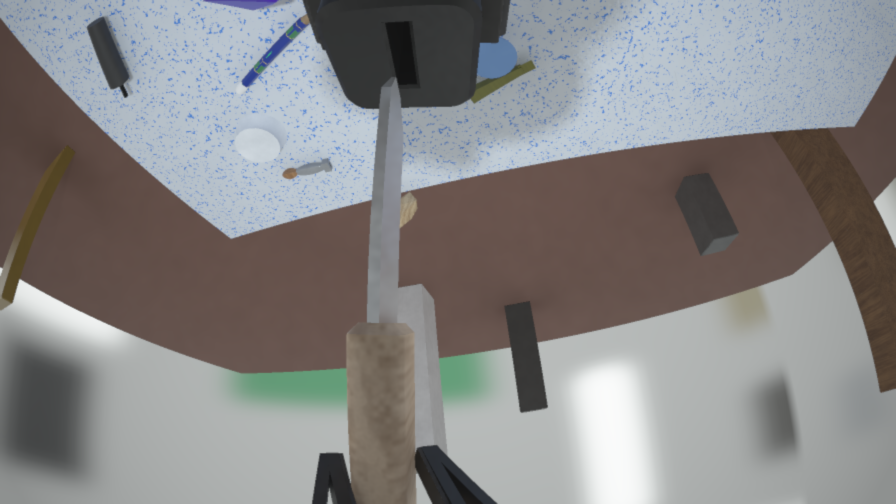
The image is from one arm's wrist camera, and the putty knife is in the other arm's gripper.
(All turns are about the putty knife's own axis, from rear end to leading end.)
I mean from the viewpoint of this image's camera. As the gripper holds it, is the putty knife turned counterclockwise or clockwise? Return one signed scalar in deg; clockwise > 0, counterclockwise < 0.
-27

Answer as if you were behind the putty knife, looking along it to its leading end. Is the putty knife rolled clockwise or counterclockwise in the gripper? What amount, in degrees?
Counterclockwise, 27°
